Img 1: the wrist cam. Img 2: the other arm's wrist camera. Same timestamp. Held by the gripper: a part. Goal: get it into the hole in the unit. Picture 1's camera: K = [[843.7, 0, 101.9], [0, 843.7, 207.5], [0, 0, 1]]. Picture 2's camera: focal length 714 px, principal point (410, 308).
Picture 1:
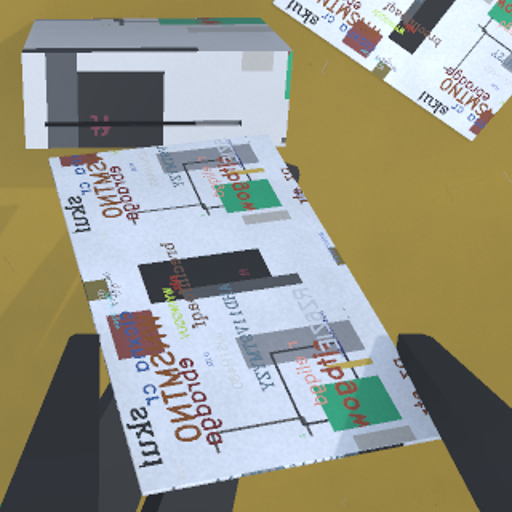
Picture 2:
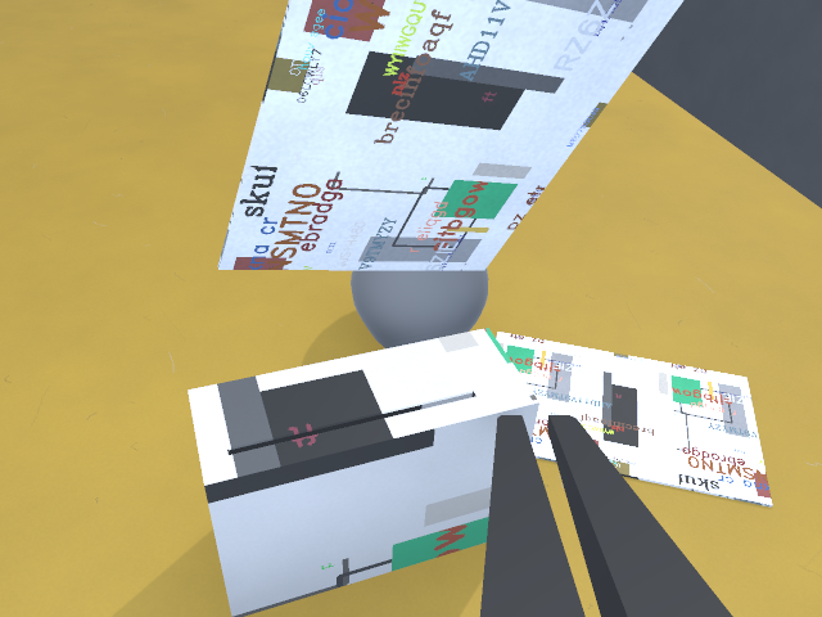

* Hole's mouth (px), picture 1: (143, 124)
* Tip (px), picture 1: (160, 146)
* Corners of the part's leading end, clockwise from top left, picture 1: (54, 156), (261, 134), (261, 136), (54, 159)
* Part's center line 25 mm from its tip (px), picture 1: (191, 217)
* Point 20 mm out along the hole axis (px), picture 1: (146, 146)
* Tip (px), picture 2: (362, 269)
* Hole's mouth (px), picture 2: (357, 421)
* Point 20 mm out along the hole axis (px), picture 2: (358, 351)
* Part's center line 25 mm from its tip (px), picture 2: (410, 177)
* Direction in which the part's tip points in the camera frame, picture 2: [-0.36, 0.56, 0.75]
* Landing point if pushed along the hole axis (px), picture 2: (361, 401)
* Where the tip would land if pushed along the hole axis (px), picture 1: (152, 105)

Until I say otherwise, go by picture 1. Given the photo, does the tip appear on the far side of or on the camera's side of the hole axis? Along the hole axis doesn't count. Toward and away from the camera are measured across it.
Camera's side

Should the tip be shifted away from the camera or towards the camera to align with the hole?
Away

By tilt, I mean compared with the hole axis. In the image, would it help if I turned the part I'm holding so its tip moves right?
Yes

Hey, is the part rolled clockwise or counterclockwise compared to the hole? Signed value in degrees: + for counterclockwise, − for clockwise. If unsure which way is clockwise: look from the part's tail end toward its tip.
0

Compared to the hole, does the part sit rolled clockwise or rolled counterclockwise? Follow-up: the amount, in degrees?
0 degrees

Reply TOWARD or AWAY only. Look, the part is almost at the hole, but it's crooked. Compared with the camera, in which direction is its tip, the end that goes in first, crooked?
TOWARD

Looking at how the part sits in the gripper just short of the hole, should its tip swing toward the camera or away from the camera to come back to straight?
Its tip should swing 22° away from the camera.
